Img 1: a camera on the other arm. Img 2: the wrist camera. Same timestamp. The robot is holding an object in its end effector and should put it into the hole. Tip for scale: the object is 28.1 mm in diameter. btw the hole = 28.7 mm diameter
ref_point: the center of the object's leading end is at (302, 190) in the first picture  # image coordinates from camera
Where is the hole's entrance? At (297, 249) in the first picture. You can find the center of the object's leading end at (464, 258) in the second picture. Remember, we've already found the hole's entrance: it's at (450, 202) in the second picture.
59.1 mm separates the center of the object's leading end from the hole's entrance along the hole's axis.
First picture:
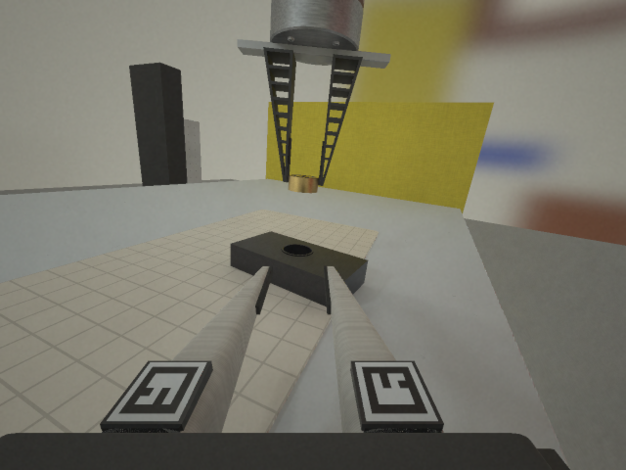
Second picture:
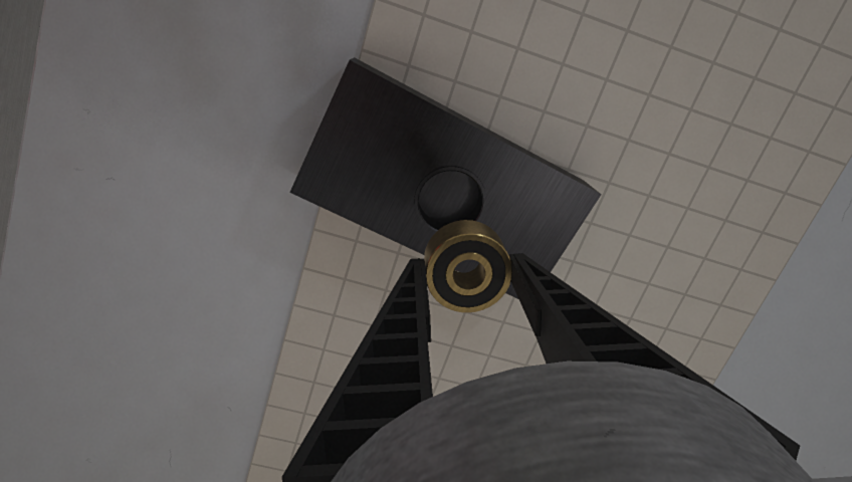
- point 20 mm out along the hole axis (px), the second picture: (454, 216)
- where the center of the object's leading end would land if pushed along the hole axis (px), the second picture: (450, 207)
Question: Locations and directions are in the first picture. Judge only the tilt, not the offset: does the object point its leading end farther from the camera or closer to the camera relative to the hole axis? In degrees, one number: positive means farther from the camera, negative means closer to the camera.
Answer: 0
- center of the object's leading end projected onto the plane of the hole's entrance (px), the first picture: (298, 248)
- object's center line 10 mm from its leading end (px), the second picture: (468, 270)
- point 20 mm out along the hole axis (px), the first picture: (299, 230)
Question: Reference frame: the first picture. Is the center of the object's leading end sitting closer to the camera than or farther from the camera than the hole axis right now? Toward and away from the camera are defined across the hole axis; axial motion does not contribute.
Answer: farther
